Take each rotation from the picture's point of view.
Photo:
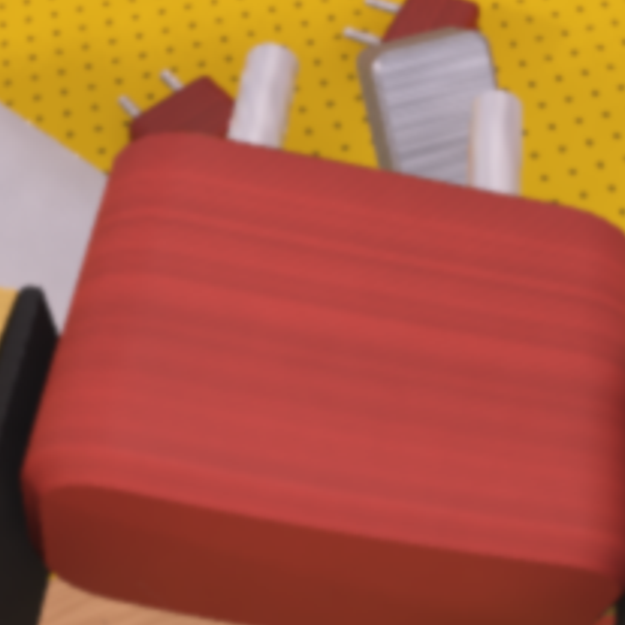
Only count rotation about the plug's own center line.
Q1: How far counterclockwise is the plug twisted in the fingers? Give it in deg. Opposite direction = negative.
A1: -11
